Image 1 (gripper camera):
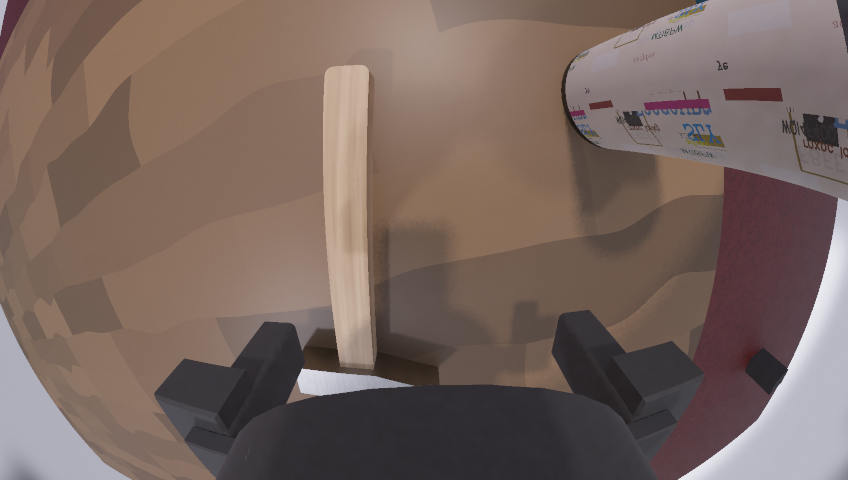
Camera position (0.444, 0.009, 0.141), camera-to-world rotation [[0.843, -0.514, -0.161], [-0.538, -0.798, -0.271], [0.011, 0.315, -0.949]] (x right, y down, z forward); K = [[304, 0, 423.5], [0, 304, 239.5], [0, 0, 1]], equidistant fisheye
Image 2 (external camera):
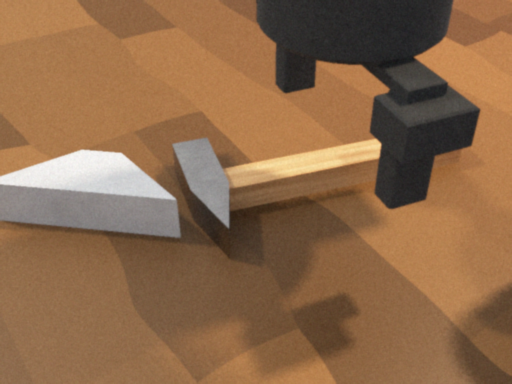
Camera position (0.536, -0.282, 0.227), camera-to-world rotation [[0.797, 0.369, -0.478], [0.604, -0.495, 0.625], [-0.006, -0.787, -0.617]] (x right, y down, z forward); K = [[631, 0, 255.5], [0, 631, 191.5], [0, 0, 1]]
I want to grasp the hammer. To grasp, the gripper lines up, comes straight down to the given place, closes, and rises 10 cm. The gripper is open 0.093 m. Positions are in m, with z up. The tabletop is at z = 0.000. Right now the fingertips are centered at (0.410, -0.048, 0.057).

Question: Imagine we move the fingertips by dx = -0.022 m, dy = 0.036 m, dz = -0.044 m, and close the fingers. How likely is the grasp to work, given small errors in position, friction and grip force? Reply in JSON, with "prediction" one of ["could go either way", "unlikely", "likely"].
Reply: {"prediction": "could go either way"}
